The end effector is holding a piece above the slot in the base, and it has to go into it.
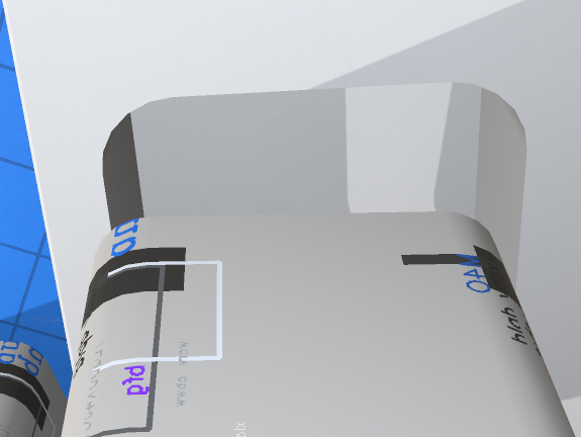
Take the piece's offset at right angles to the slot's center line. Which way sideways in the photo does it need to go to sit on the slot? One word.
right

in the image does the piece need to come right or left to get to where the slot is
right

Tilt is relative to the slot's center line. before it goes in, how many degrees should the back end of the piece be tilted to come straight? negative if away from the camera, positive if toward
+3°

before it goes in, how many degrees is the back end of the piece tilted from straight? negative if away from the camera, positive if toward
-3°

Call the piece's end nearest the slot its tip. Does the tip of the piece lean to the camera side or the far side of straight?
It leans to the camera side, by 3°.

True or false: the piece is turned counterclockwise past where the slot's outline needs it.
False

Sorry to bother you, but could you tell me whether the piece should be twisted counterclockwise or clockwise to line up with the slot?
Counterclockwise

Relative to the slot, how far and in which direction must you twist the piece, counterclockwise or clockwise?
Twist it 3° counterclockwise.

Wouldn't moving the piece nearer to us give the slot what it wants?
Yes

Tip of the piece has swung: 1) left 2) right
1

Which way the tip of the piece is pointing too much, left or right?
It points too much to the left.
